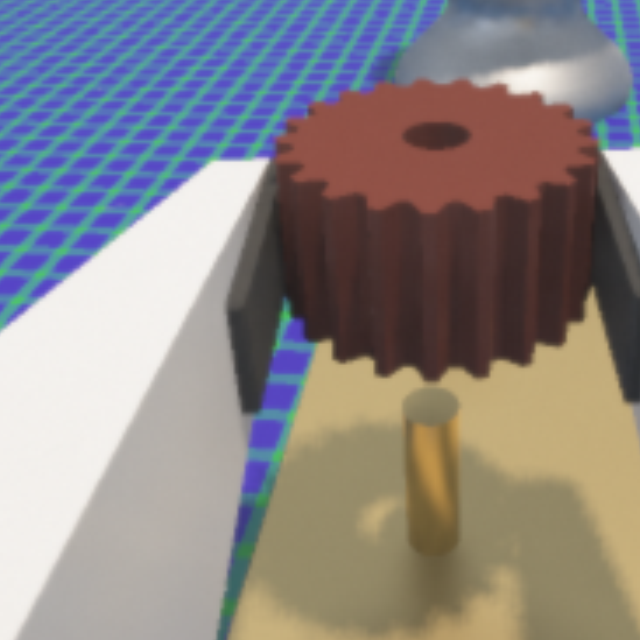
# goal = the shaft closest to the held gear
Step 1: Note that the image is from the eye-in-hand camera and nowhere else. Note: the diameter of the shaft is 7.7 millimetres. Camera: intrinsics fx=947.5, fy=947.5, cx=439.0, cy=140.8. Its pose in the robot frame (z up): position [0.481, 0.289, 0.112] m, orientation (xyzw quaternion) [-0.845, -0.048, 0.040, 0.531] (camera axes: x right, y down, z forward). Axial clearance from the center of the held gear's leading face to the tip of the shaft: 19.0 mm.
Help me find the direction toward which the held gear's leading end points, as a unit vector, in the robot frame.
[-0.01, -0.02, -1.00]
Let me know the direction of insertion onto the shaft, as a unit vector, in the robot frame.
[0.00, 0.00, -1.00]
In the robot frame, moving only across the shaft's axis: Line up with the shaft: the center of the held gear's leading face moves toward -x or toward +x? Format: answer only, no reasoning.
-x
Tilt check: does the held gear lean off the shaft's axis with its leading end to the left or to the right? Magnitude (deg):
1 deg left
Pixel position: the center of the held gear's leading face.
[438, 286]
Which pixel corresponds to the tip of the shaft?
[430, 405]
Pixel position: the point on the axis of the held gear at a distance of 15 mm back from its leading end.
[437, 177]
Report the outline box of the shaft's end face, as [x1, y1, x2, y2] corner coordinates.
[401, 386, 459, 426]
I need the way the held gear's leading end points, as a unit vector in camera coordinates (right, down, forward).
[0.01, 0.91, 0.42]
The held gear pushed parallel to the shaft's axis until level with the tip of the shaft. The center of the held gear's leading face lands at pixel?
[440, 405]
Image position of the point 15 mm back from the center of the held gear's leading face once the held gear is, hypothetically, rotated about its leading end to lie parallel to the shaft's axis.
[436, 178]
